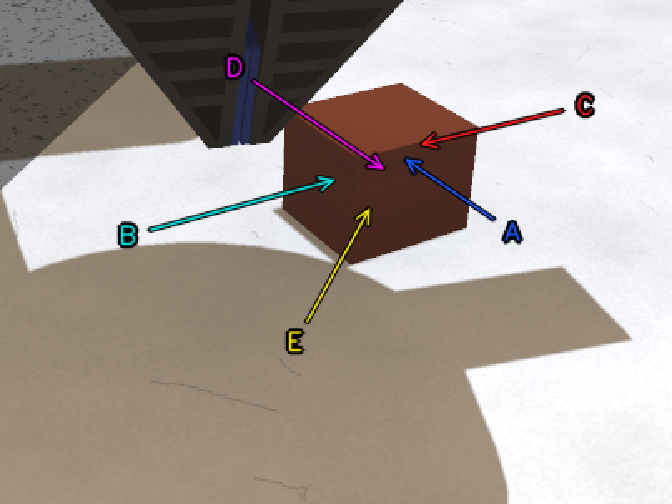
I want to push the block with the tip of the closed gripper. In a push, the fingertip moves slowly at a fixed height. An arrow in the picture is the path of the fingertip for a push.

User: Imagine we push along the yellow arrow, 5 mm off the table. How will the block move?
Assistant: It slides along with almost no turn.
